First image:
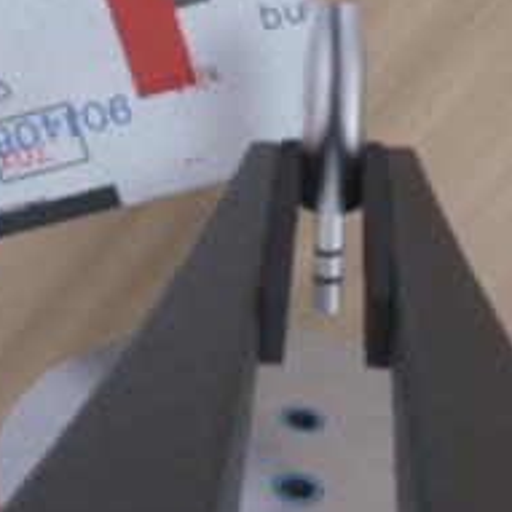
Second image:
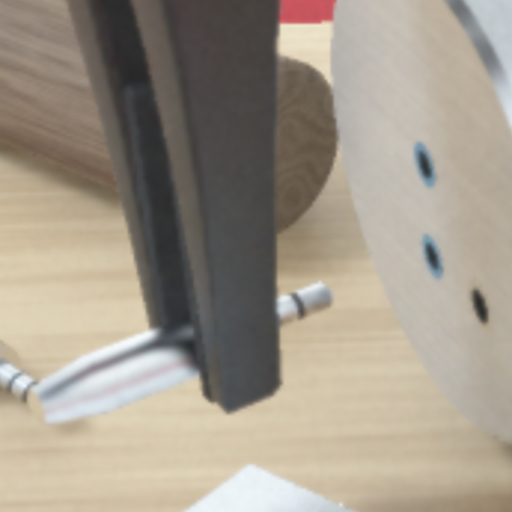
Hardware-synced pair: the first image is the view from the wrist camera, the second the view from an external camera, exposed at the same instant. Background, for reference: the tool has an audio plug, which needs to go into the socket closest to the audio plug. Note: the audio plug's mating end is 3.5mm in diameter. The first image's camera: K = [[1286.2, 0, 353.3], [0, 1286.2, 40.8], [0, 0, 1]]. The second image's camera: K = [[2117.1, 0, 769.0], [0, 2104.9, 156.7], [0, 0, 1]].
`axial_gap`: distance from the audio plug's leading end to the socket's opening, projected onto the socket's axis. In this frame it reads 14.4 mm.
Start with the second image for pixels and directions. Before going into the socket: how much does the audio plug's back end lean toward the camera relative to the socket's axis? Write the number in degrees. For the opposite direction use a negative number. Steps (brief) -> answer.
If it were straight, the audio plug would be seen about 74° from end-on
It's seen about 68° from end-on
Its back end leans 74 - 68 = 6° toward the camera, so its tip points away from the camera
Answer: 6

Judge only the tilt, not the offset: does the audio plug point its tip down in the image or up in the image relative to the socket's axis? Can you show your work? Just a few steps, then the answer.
Tip at (328, 294)
30 mm back along its center line: (106, 380)
If it were straight, that would be at (95, 367)
The difference has a component of 15.8 px down in the image
At about 8.29 px/mm, that's 15.8 / 8.29 = 1.9 mm
Its back end leans asin(1.9 / 30) = 4° that way, so its tip points up in the image
Answer: Up
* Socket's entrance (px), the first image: (302, 419)
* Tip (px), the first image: (326, 310)
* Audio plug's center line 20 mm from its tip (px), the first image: (332, 154)
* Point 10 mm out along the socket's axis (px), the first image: (314, 347)
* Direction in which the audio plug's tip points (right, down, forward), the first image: [-0.04, 0.96, 0.27]
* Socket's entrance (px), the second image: (432, 256)
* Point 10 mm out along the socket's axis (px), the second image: (361, 279)
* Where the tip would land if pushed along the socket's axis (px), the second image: (430, 261)
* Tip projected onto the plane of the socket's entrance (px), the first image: (307, 415)
